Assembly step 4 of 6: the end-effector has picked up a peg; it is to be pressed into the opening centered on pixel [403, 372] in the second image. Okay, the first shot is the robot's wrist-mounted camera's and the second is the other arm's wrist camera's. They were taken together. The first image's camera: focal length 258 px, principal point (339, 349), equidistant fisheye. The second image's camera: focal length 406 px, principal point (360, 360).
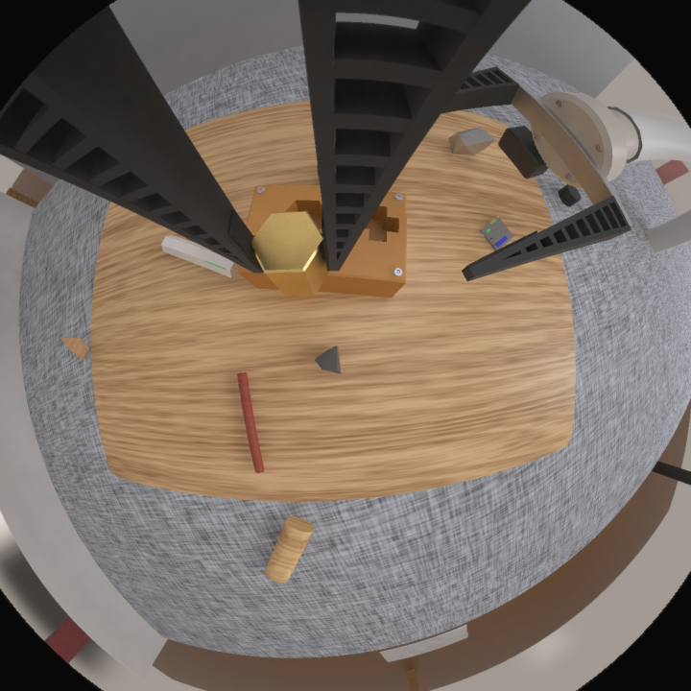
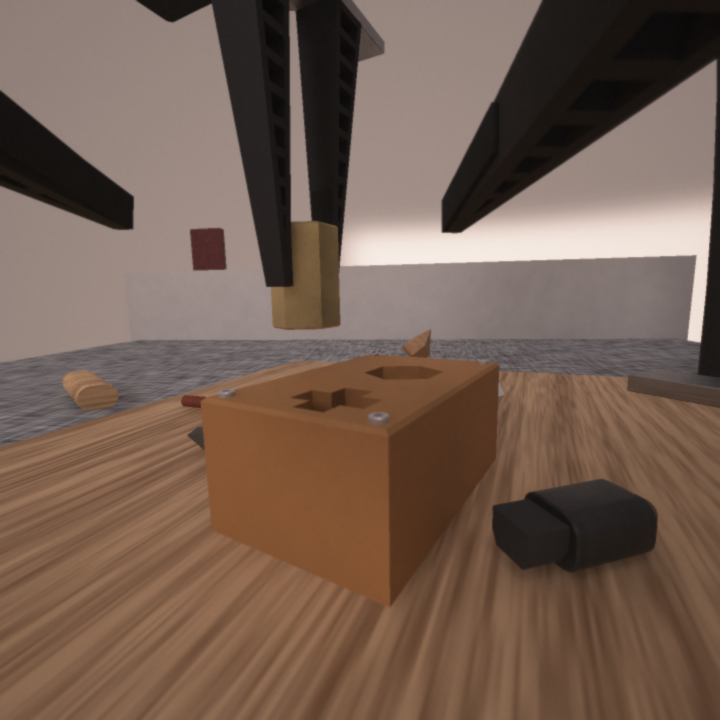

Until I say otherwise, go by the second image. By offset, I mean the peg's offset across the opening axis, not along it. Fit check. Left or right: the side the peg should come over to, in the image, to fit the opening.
Right
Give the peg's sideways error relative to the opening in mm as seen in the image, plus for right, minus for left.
-38.9 mm
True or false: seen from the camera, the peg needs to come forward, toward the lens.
True
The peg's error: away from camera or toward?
Away from the camera.
